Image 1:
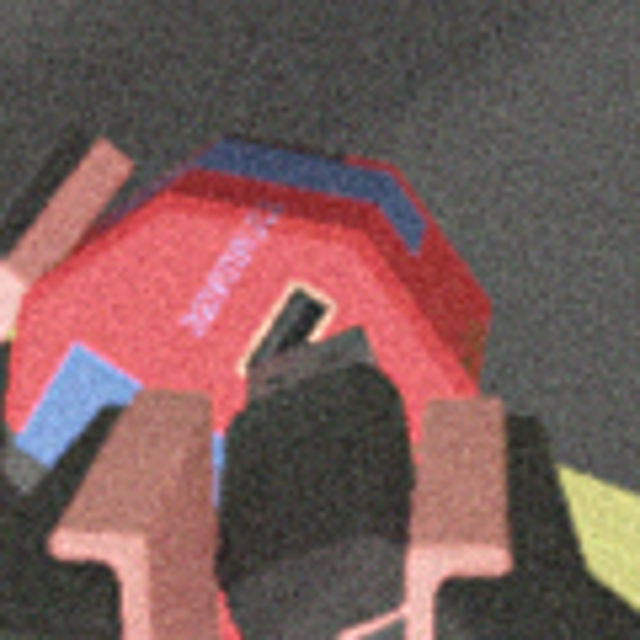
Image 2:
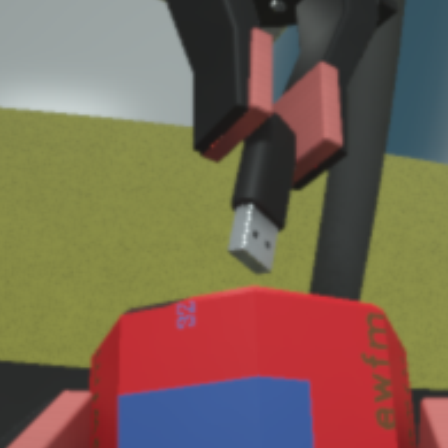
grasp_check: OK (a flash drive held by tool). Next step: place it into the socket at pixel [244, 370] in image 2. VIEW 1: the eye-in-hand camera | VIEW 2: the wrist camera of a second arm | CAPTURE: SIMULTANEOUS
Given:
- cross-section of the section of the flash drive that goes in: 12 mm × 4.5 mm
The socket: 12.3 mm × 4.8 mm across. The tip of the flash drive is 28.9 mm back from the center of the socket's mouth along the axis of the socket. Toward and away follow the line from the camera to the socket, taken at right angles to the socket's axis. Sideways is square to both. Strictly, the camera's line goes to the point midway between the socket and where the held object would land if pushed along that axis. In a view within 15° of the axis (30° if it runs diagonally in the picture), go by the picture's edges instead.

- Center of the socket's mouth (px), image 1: (285, 338)
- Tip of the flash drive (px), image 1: (312, 363)
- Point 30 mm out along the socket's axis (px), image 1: (232, 441)
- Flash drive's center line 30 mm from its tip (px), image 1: (318, 530)
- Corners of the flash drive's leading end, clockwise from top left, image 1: (244, 367), (362, 319), (381, 359), (264, 406)
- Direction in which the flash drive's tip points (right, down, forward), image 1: [-0.11, -0.31, 0.94]
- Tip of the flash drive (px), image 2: (249, 262)
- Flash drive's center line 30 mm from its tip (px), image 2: (269, 156)
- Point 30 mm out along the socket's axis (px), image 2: (240, 237)
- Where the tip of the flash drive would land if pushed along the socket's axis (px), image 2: (254, 384)
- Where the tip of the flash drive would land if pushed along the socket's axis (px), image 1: (353, 274)
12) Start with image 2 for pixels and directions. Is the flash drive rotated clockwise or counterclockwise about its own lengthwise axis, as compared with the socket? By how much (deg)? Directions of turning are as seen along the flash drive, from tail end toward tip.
Clockwise, 35.2 deg
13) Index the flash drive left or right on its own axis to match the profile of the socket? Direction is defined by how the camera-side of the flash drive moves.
Right
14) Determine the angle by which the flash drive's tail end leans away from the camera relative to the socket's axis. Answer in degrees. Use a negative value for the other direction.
0.8
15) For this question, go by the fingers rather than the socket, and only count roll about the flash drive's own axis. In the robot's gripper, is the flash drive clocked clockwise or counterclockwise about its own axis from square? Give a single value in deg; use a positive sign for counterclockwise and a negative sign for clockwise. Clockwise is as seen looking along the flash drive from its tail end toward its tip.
22.7
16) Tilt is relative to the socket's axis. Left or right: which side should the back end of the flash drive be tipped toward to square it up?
Left
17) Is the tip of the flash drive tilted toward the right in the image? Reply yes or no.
no
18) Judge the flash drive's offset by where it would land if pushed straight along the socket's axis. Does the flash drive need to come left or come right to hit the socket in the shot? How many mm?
Left, 2 mm
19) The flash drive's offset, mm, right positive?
2 mm
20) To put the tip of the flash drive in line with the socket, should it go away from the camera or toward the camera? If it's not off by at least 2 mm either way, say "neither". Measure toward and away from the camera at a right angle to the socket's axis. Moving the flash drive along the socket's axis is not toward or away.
Toward
